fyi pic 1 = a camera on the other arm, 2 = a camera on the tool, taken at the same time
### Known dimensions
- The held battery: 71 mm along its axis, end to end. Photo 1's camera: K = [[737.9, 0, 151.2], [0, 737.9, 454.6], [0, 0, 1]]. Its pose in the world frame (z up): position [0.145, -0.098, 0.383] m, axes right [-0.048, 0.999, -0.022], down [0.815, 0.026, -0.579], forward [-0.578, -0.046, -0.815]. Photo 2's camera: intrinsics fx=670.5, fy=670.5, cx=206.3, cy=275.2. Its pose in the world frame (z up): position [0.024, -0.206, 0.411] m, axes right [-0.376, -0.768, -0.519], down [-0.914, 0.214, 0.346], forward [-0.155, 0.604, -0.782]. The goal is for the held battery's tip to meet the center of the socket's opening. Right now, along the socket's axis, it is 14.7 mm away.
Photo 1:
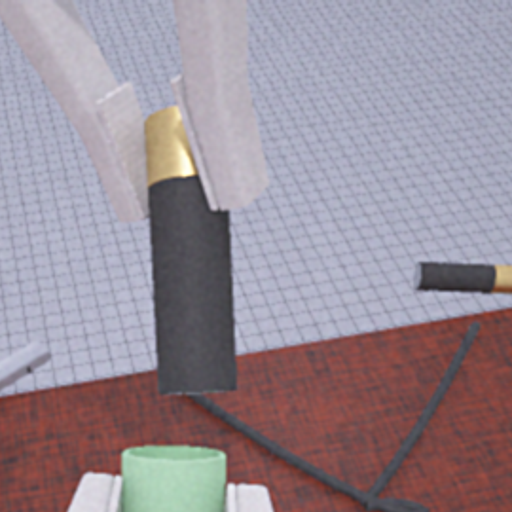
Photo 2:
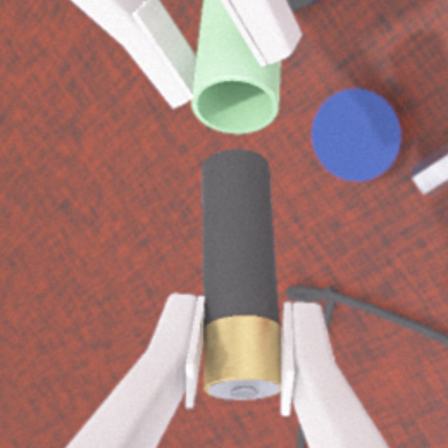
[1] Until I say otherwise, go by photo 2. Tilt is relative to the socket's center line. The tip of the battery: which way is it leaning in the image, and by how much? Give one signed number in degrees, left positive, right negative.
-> 6°

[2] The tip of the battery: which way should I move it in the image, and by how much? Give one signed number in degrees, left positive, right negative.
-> -6°

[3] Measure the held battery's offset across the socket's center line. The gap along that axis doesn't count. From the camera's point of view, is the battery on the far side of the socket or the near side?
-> The far side
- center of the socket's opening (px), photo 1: x=174, y=452
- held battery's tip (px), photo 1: x=197, y=393
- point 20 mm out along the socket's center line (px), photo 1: x=176, y=373
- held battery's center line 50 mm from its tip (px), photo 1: x=188, y=199
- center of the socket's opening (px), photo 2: x=234, y=107
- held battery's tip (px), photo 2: x=235, y=168
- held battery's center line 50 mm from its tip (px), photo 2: x=241, y=319
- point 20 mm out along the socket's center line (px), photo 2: x=230, y=161
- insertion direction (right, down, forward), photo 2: [0.09, -0.90, 0.43]
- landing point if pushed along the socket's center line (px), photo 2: x=238, y=129
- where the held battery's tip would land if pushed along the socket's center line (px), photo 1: x=196, y=448

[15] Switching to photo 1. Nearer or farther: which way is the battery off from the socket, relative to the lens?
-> Farther

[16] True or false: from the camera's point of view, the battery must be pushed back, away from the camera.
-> False
